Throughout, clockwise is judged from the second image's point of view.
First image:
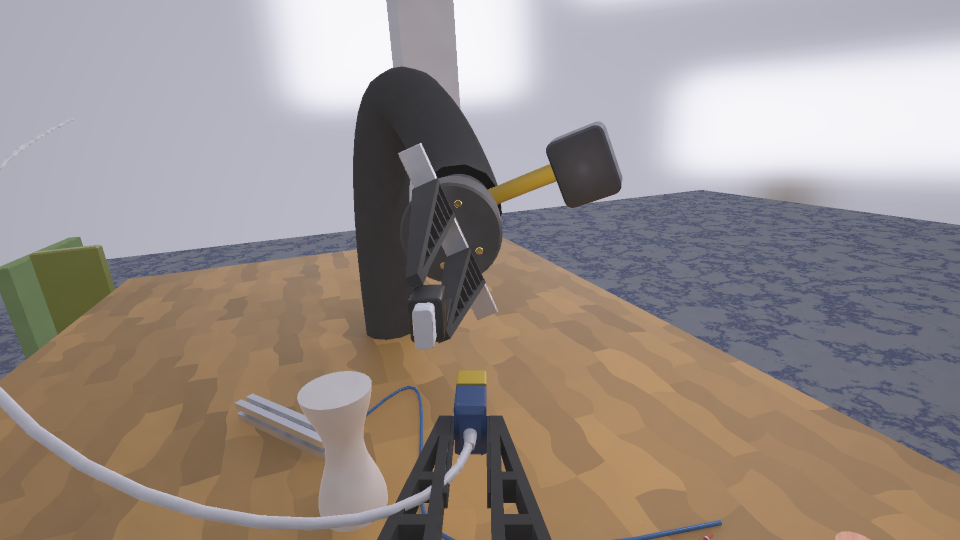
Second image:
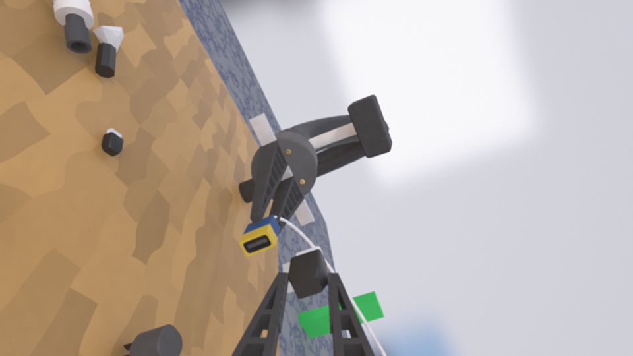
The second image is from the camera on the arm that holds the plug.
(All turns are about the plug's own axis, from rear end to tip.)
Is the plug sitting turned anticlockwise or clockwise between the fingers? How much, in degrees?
21 degrees anticlockwise
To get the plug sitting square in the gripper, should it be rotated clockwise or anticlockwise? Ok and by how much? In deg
21 degrees clockwise
